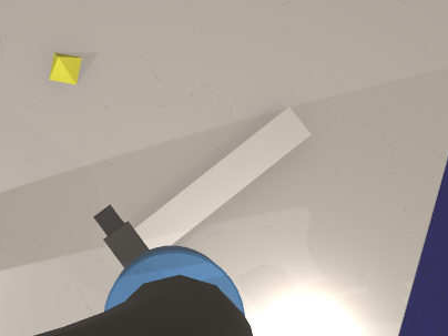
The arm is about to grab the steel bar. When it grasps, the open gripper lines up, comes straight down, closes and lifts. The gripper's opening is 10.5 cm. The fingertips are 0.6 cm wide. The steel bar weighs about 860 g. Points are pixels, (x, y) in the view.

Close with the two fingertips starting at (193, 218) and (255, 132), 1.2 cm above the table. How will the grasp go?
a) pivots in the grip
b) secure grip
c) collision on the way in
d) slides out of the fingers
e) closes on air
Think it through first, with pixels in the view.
Way in: a finger hits the steel bar at (260, 133).
Answer: c
